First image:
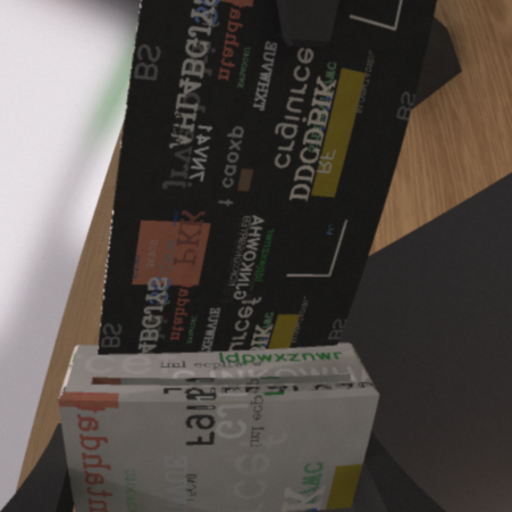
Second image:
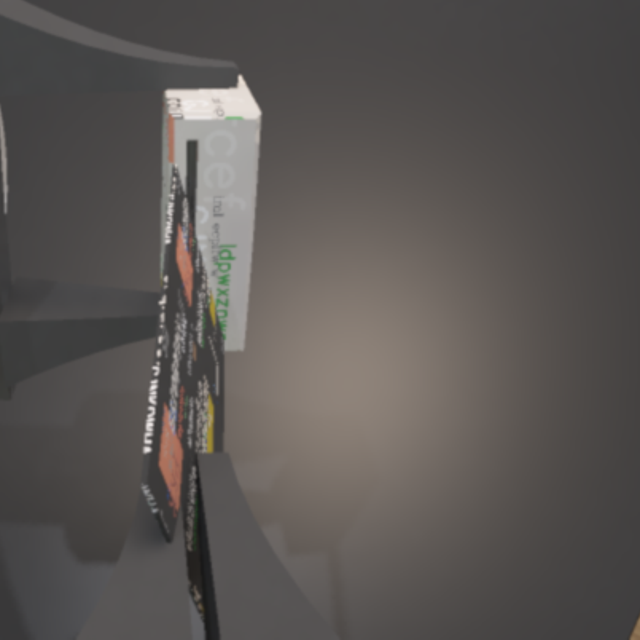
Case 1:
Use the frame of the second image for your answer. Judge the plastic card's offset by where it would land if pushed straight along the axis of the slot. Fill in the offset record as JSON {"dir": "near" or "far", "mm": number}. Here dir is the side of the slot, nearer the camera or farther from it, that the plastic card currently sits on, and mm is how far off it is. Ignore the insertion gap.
{"dir": "far", "mm": 0.8}

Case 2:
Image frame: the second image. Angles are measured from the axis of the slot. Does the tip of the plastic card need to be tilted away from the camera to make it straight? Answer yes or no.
yes

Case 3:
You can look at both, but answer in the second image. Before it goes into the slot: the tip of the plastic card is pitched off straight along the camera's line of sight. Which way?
Toward the lens

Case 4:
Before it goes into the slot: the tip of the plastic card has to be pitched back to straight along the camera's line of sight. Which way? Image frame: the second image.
Away from the lens

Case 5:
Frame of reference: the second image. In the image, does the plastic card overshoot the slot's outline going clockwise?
No.

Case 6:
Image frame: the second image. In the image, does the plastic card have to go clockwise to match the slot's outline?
Yes.

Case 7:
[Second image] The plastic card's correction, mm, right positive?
-2.3 mm

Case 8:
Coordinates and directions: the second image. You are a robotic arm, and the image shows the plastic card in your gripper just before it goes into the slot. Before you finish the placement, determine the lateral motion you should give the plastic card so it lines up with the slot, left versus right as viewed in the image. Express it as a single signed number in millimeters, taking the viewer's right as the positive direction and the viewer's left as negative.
-2.3 mm

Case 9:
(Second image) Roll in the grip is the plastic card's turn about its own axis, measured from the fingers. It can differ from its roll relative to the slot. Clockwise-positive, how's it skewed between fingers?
-15.4°

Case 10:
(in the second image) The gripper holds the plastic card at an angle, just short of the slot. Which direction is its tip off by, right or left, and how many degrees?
Right, 6.8 degrees

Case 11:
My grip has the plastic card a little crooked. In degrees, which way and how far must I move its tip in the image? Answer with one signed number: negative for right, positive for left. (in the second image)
6.8°
